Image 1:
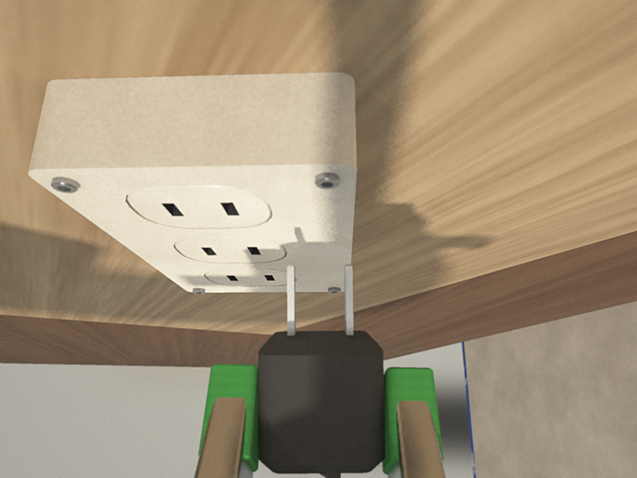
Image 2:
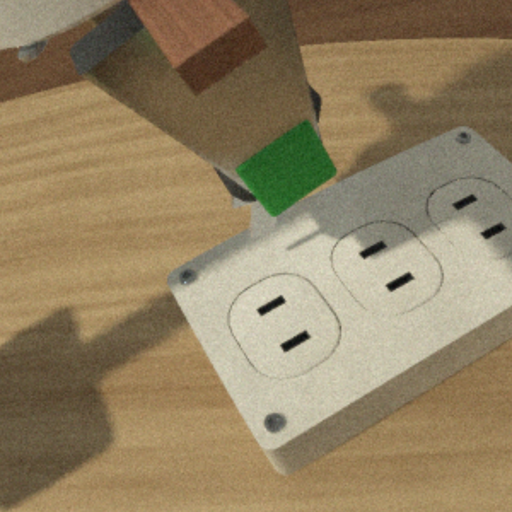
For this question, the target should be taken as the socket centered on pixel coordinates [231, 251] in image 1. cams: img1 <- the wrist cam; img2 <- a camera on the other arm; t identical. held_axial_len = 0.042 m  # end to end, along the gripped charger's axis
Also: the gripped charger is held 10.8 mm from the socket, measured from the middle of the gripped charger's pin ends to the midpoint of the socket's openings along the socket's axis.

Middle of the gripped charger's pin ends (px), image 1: [319, 264]
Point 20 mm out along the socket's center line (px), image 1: [226, 322]
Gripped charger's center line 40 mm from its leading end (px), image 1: [321, 447]
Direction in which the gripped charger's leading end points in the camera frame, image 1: [-0.01, -1.00, 0.06]
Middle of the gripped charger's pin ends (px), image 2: [252, 219]
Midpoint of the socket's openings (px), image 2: [386, 265]
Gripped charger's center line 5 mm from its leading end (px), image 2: [253, 204]
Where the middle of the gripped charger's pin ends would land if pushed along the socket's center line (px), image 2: [260, 245]
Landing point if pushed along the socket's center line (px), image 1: [319, 219]
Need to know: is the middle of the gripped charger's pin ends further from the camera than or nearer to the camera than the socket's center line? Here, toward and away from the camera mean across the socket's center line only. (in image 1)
Nearer
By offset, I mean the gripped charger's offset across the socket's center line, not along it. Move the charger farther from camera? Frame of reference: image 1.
Yes
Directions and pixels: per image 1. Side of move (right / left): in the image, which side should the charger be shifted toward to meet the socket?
Left
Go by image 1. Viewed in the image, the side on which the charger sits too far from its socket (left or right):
Right
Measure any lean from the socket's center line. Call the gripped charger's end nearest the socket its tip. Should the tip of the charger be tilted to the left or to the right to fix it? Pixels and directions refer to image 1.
The tip should be tilted to the right.
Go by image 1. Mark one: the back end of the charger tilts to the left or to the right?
right
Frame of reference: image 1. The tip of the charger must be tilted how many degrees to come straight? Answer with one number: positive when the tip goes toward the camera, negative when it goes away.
-15°
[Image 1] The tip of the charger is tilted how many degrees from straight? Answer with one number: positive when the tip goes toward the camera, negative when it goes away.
+15°
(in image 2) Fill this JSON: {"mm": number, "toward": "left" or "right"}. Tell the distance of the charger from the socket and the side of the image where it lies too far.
{"mm": 32, "toward": "left"}
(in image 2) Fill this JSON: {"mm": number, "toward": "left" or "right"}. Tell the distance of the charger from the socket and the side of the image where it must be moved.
{"mm": 32, "toward": "right"}
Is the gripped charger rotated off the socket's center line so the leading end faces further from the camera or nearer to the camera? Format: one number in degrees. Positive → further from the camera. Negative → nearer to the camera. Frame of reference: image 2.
-6
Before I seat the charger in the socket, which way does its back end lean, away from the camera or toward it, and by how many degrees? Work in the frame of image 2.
Away from the camera, by 6 degrees.
